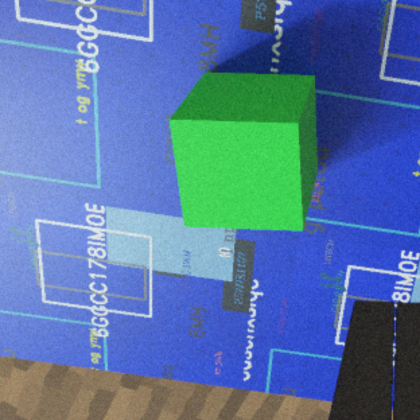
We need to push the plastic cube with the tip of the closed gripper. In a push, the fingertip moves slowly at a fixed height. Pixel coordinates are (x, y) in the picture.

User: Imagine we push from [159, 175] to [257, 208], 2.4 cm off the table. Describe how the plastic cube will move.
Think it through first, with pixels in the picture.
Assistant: In the picture, it goes mostly right.
The center of mass is at [251, 148].
The push's line passes below the center of mass.
Pushing right, below the center of mass, turns it counterclockwise.
Answer: It slides, and turns counterclockwise by about 50° (seen from above).
